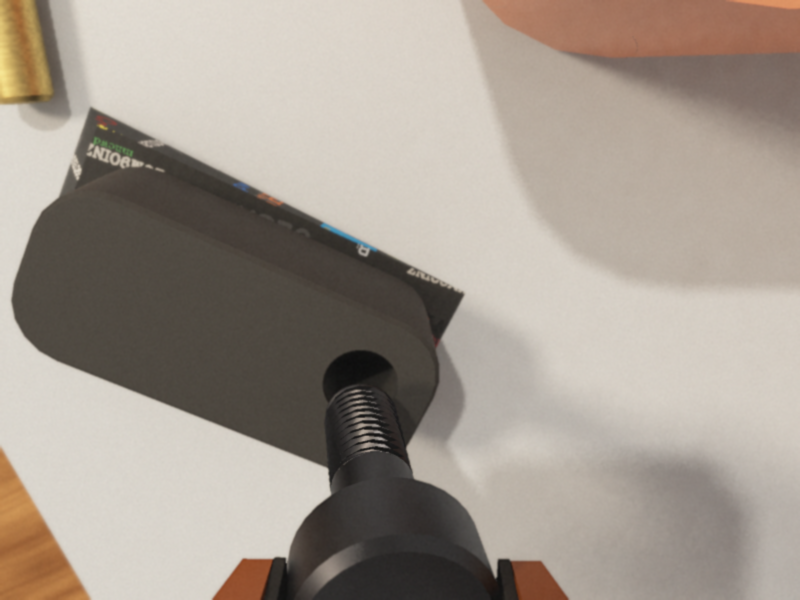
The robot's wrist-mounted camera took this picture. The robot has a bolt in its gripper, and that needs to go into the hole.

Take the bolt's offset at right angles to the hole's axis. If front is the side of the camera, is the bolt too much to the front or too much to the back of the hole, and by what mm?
Too much to the back, 1.1 mm.

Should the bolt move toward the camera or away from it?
toward

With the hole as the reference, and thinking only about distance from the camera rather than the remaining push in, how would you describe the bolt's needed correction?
Closer to the camera

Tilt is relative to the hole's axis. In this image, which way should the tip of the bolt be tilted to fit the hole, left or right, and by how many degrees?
Right, 4.8 degrees
